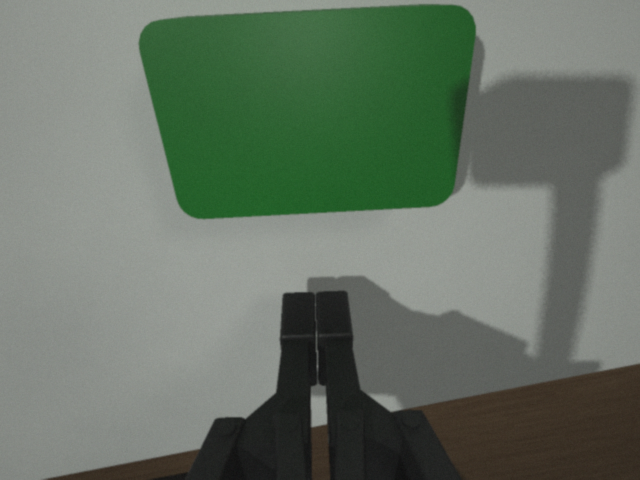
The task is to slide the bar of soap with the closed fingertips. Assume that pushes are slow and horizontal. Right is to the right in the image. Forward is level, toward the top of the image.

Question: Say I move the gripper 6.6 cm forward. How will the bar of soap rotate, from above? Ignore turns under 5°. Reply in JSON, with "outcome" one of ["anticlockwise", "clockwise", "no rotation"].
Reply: {"outcome": "no rotation"}
